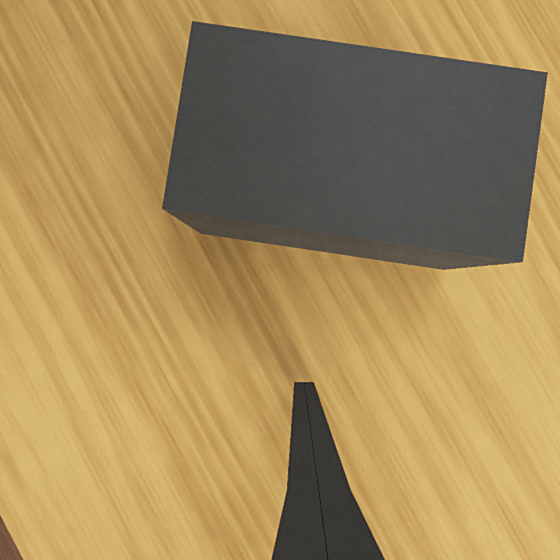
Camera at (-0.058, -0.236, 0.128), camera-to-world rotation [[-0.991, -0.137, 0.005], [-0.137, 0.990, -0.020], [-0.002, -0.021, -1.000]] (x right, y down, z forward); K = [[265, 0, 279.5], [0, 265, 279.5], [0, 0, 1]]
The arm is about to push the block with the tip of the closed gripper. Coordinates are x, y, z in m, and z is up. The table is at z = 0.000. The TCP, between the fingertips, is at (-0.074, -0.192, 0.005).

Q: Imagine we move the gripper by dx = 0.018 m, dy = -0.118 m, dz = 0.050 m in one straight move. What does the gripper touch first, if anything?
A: The block

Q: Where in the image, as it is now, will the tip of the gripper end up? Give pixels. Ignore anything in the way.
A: (310, 28)

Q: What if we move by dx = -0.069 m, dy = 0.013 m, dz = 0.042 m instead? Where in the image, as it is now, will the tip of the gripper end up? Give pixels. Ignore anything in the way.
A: (536, 512)

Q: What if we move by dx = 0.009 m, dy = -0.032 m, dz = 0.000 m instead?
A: (293, 314)
